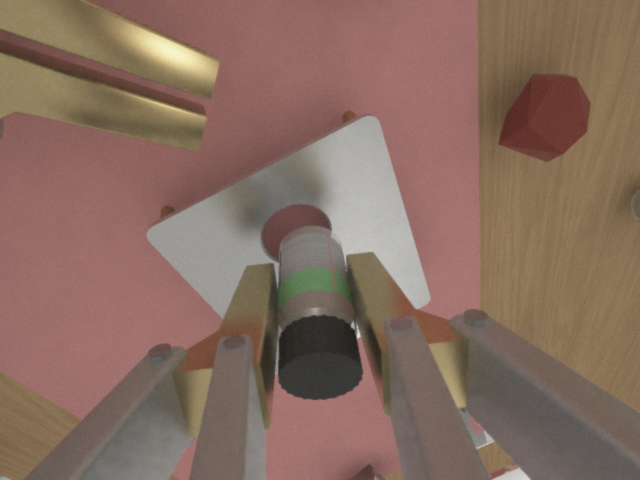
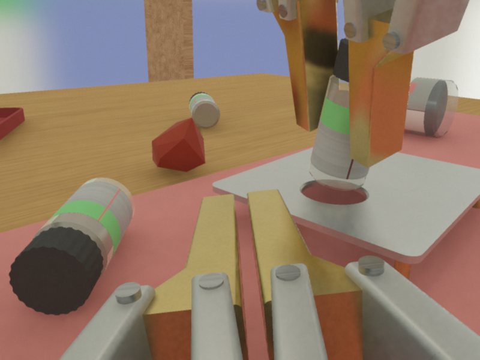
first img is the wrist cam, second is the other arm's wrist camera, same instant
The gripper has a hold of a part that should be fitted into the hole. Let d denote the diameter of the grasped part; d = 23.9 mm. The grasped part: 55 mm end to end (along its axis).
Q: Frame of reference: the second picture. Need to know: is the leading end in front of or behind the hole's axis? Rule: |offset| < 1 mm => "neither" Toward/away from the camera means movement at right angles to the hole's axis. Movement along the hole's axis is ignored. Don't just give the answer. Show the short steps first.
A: The second picture: leading end at (335, 178), hole at (333, 191)
The first picture: leading end at (310, 247), hole at (296, 236)
Let g be the gap along the axis, d the offset away from the second picture's camera, and s the offset to the right in the second picture
s ≈ 0.1 mm
In the second picture it looks 5.5 mm out along the axis: 0.93 g + 0.36 d = 5.5
In the first picture it looks 3.3 mm across the axis (right is positive): 0.57 d - 0.82 s = 3.3
Solving: g = 3.6 mm, d = 5.9 mm
Answer: Behind
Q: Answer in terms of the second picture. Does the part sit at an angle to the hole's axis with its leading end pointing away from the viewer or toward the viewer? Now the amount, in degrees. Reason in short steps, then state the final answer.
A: If it were straight, the part would be seen about 71° from end-on
It's seen about 63° from end-on
Its rear end leans 71 - 63 = 8° toward the viewer, so its leading end points away from the viewer
Answer: Away, 8 deg
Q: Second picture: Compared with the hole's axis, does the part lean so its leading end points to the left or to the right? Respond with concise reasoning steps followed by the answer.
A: Leading end at (335, 178)
20 mm back along its center line: (347, 135)
If it were straight, that would be at (339, 132)
The difference has a component of 7.6 px to the right
At about 2.55 px/mm, that's 7.6 / 2.55 = 3.0 mm
Its rear end leans asin(3.0 / 20) = 9° that way, so its leading end points to the left
Answer: Left
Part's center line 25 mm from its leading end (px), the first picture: (314, 295)
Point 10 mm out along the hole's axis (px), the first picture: (302, 251)
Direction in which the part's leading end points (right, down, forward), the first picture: [-0.05, -0.62, 0.79]
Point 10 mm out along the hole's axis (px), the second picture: (336, 168)
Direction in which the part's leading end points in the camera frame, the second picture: [-0.12, 0.86, 0.49]
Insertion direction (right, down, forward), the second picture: [-0.01, 0.94, 0.34]
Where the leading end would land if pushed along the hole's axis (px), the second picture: (334, 186)
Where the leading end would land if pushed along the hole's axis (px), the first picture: (308, 242)
